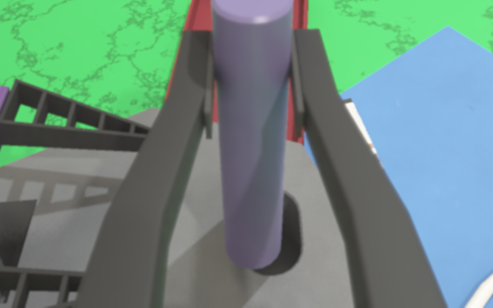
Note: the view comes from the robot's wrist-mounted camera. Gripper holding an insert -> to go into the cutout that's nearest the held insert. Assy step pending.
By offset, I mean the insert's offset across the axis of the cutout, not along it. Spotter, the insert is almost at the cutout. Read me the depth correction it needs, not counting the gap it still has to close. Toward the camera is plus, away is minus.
-2.3 mm
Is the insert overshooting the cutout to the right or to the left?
left
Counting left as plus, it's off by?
8.0 mm
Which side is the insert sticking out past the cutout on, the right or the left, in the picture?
left
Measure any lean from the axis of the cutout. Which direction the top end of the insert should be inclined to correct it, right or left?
It should be inclined to the left.
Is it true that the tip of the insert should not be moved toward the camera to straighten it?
Yes
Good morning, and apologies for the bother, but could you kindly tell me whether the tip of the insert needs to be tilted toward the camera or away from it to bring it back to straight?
Away
